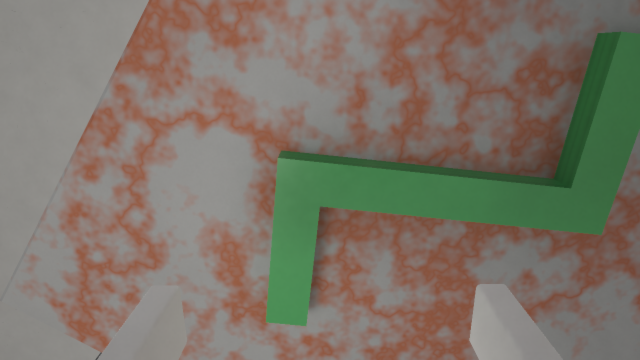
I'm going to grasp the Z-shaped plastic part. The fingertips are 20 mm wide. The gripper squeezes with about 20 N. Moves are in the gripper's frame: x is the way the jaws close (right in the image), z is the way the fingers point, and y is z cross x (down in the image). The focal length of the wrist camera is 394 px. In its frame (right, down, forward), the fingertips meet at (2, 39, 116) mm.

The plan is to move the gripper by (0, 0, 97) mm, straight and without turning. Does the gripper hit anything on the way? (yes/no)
yes

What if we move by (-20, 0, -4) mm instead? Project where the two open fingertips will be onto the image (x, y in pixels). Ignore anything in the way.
(112, 321) and (406, 320)
